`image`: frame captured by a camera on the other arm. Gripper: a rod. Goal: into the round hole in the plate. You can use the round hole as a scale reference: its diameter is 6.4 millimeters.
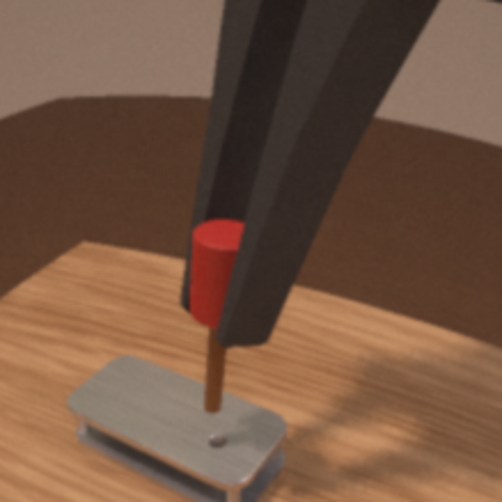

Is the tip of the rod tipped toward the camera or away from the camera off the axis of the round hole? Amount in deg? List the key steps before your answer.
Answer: Tip at (212, 407)
50 mm back along its center line: (222, 281)
If it were straight, that would be at (205, 278)
The difference has a component of 3.4 px toward the camera
At about 1.67 px/mm, that's 3.4 / 1.67 = 2.0 mm
Its back end leans asin(2.0 / 50) = 2° that way, so its tip points away from the camera
=> Away, 2 degrees
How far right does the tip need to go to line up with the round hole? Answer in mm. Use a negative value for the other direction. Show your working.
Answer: Tip at (212, 407), round hole at (217, 441)
Gap along the axis ≈ 17.4 mm
Pushed straight in, it lands at (214, 442)
Its miss has a component of 3.1 px left
Scale that way ≈ 2.74 px/mm
Offset = 3.1 / 2.74 = 1.1 mm
=> 1.1
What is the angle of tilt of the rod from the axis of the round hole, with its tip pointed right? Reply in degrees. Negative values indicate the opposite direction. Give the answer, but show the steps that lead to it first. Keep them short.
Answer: Tip at (212, 407)
50 mm back along its center line: (222, 281)
If it were straight, that would be at (205, 278)
The difference has a component of 17.0 px right
At about 3.54 px/mm, that's 17.0 / 3.54 = 4.8 mm
Its back end leans asin(4.8 / 50) = 6° that way, so its tip points left
=> -6
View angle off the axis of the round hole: 44 degrees
